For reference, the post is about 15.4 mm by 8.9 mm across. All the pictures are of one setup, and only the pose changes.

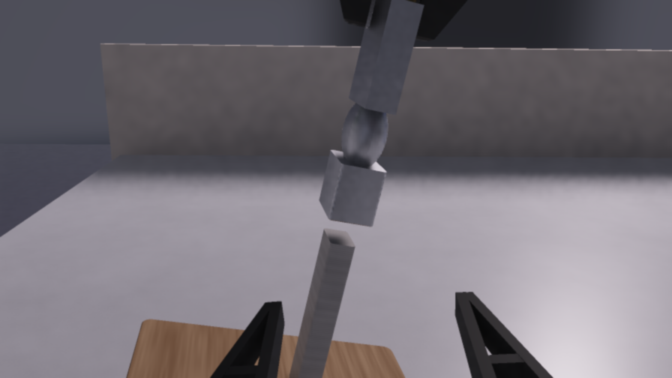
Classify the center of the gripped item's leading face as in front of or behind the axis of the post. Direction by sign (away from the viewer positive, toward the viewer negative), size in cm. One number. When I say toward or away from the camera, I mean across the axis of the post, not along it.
-0.03

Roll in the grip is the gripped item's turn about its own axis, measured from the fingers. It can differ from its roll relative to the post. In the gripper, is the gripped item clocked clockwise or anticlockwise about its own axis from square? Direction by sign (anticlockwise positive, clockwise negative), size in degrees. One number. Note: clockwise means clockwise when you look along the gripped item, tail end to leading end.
+12

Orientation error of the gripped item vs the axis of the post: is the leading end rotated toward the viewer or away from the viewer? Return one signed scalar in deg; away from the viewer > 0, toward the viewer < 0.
0

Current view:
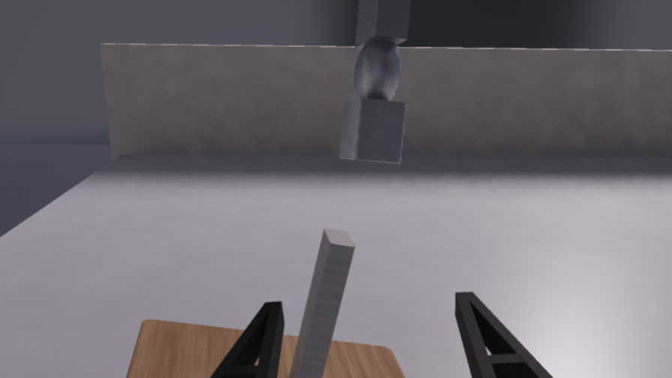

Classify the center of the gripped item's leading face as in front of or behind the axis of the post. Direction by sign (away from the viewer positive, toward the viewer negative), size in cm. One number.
-0.48

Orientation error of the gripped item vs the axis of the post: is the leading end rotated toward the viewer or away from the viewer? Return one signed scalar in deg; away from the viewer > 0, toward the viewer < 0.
-9

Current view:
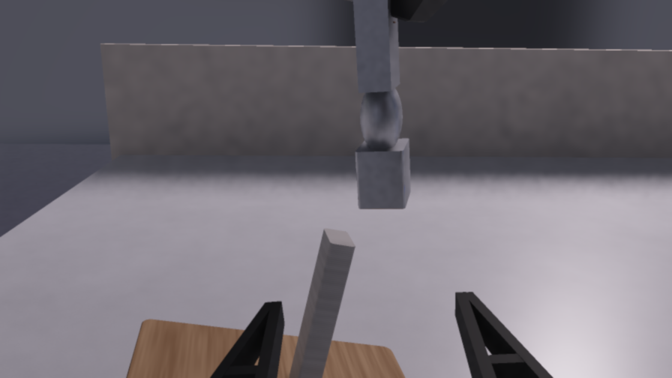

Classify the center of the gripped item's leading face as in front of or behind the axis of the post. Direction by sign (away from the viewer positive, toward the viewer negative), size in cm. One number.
0.00

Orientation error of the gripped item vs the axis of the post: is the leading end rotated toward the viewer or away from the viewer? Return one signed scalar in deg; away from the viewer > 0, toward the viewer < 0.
+3

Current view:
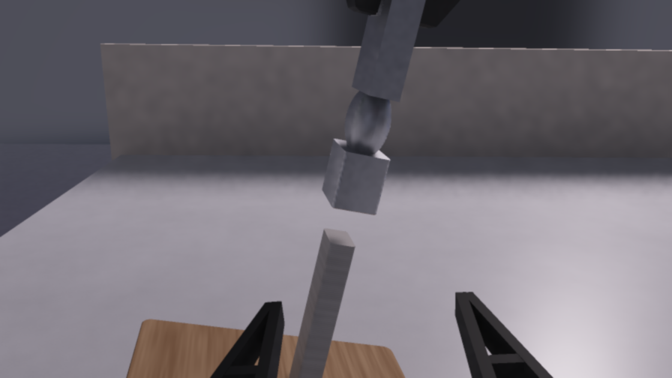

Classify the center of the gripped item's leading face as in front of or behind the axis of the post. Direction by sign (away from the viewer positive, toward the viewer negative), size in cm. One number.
0.00

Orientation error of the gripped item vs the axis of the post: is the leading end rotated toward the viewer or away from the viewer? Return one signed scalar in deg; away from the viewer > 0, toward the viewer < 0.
0

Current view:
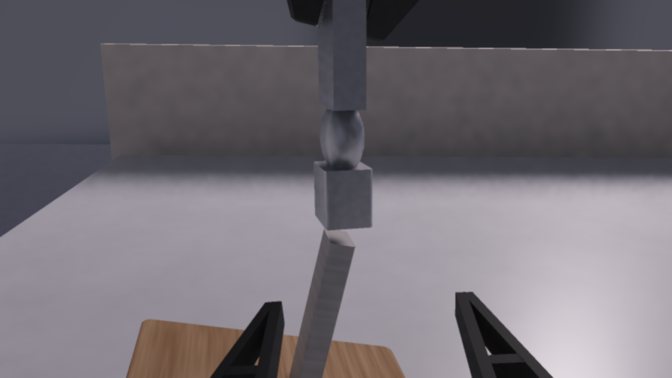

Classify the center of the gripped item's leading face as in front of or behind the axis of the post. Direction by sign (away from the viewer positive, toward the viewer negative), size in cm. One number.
-0.54

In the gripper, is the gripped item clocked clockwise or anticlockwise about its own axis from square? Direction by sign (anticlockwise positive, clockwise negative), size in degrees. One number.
0

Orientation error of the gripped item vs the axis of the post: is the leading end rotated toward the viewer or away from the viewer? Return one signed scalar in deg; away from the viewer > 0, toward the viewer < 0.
-1

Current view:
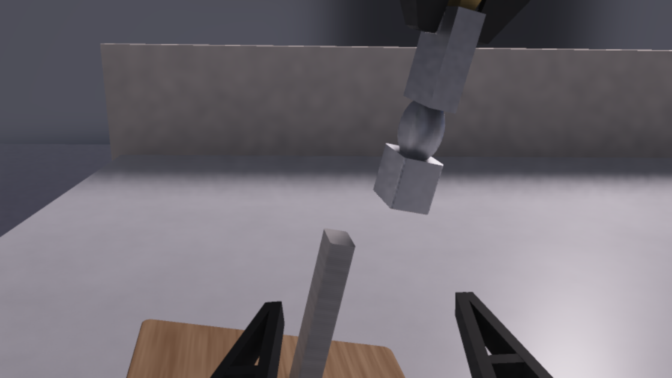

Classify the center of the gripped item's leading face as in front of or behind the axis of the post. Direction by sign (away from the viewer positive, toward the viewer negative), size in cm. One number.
+2.01

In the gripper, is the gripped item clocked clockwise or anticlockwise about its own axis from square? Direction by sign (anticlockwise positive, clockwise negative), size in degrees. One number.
0

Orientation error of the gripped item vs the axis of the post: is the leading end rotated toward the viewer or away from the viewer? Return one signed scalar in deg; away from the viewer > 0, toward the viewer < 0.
+1

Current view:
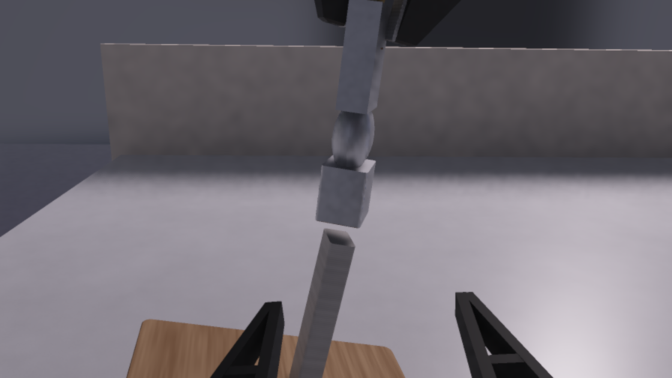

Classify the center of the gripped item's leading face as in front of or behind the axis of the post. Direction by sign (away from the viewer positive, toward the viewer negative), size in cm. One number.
+0.16

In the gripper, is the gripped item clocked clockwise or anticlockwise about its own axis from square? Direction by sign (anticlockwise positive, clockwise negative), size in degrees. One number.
-21

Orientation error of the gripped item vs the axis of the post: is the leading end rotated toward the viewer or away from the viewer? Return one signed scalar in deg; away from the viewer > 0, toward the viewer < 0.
+1

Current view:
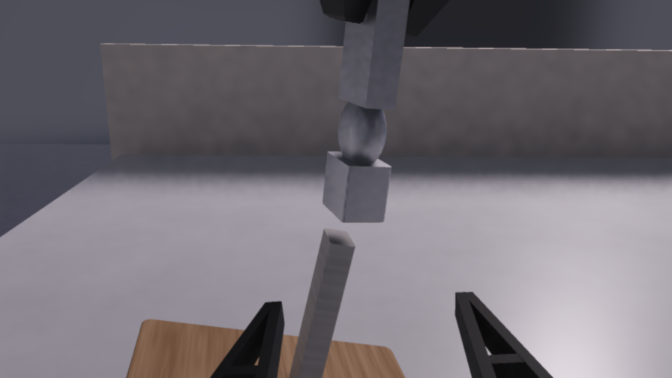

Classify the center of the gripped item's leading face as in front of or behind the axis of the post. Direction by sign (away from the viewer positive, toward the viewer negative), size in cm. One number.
+0.05

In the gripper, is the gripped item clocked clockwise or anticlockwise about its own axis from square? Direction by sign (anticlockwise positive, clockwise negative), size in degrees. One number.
-15

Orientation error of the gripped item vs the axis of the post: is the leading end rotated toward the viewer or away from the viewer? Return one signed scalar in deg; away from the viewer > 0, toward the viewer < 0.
+2
